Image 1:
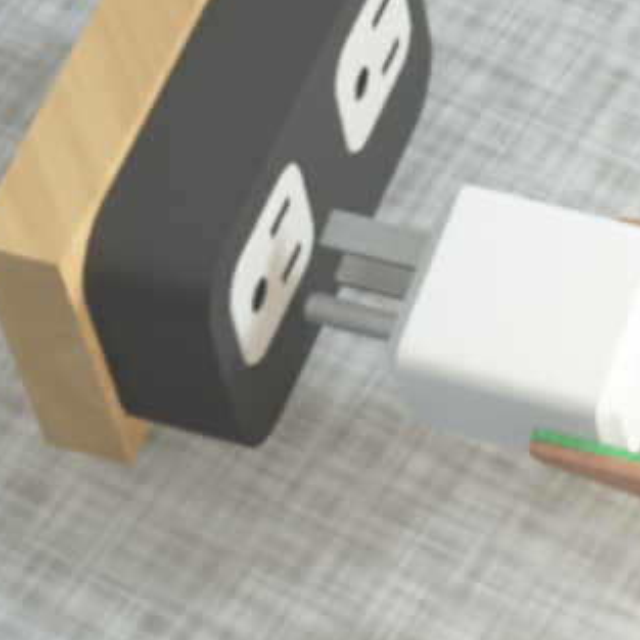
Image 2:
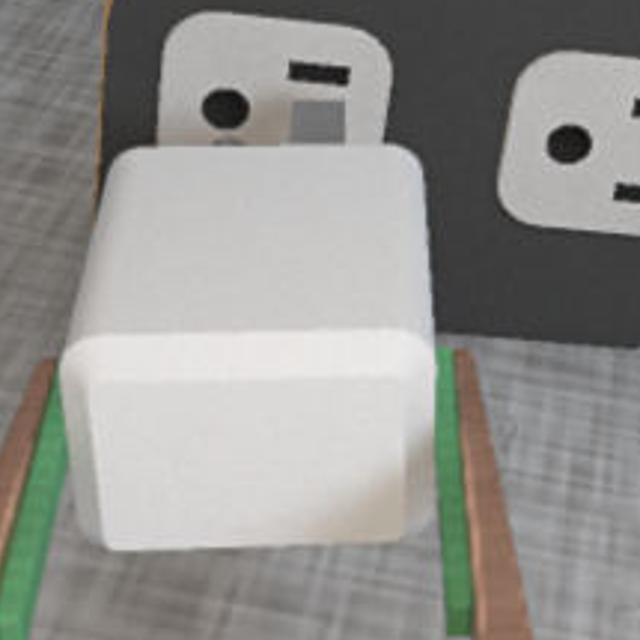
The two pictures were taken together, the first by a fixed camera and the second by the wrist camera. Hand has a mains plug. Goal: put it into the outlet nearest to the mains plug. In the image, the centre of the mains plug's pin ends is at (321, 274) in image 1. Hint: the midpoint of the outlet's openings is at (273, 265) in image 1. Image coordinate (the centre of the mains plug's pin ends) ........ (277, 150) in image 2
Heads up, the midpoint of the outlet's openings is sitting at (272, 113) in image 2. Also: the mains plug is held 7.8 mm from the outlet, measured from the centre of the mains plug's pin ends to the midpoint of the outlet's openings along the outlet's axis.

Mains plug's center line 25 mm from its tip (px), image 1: (468, 311)
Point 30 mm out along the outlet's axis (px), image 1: (449, 310)
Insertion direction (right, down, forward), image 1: [-0.95, -0.23, 0.19]
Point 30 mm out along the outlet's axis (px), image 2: (260, 249)
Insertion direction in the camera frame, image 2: [-0.07, -0.48, 0.87]
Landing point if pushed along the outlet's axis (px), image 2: (280, 118)
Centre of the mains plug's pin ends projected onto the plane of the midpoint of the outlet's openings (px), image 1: (276, 262)

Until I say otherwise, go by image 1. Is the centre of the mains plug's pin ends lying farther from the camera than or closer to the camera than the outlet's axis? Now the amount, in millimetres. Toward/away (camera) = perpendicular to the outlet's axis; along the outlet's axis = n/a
1 mm farther

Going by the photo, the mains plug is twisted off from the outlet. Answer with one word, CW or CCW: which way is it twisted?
CCW

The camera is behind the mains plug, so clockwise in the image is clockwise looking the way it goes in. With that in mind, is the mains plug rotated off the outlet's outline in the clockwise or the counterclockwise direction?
It's rotated off in the counterclockwise direction.

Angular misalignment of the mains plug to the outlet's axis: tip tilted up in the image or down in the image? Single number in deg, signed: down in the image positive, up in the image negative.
0
